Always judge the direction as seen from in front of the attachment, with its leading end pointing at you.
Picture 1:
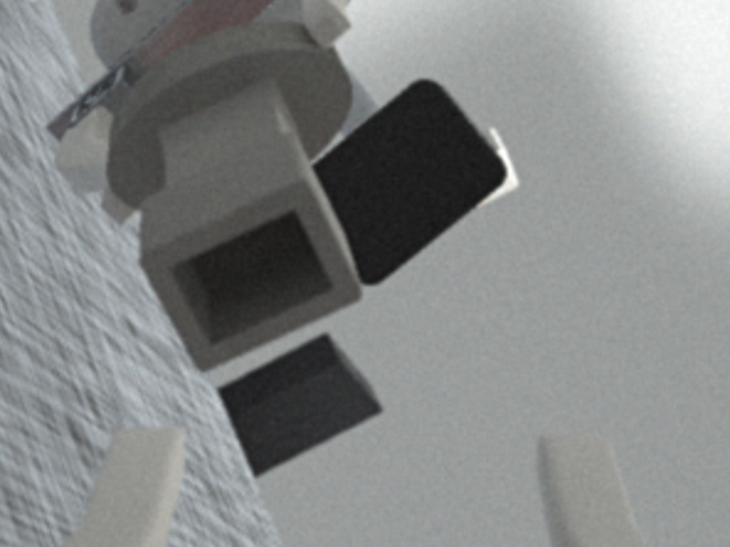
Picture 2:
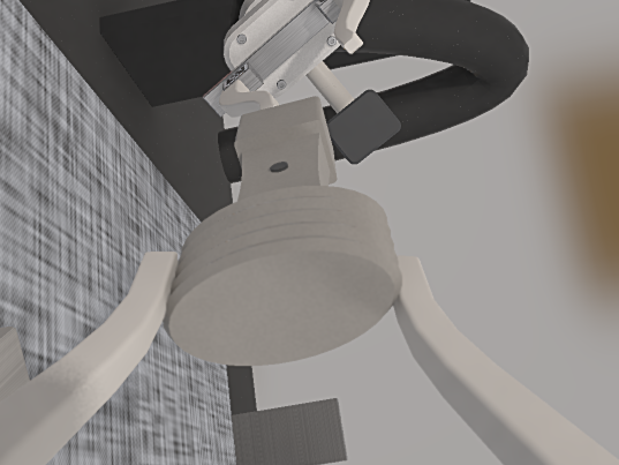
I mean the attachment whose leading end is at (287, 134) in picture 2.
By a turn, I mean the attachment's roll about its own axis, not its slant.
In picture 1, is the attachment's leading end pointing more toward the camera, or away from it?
Toward
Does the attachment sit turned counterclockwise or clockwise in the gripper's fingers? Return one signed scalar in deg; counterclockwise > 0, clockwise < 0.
-16
